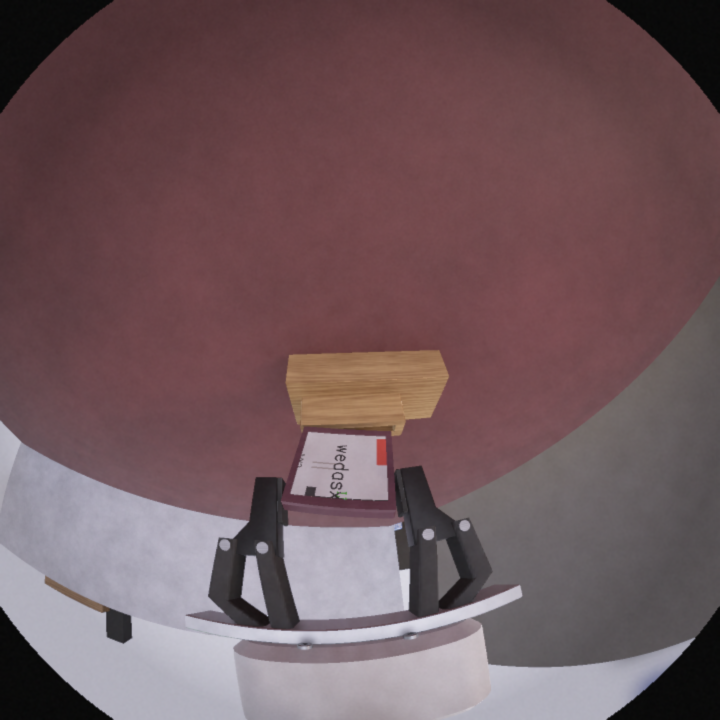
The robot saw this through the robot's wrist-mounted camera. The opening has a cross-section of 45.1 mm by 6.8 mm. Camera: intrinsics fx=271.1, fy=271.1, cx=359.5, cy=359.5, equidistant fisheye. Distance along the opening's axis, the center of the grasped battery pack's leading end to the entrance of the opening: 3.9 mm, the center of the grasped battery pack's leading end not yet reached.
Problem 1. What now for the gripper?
Tilt the grasped battery pack's tail end 7° right and 21° farther from the camera, pivoting on its leading end. Move the grasped battery pack 3.0 mm right and 6.2 mm farther from the camera. Then guide it straight in.
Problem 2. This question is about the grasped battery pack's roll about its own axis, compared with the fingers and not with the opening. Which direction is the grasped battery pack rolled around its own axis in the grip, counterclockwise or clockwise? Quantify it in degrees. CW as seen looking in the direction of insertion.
2° clockwise
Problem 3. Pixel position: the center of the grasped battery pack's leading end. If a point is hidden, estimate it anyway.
(347, 432)
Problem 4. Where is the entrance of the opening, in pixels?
(353, 431)
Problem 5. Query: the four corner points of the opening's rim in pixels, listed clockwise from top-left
(310, 429), (395, 425), (393, 431), (312, 435)
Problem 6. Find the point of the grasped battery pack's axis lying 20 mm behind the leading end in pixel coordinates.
(343, 461)
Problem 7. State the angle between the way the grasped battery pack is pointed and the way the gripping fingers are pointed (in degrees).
23
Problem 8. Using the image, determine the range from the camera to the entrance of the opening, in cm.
14.8 cm
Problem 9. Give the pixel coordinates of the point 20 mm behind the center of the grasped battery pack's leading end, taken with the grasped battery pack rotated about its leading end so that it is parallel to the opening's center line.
(349, 468)
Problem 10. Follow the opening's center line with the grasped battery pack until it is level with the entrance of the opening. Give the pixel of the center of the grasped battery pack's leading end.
(347, 426)
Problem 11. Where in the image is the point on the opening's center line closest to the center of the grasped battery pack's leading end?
(353, 437)
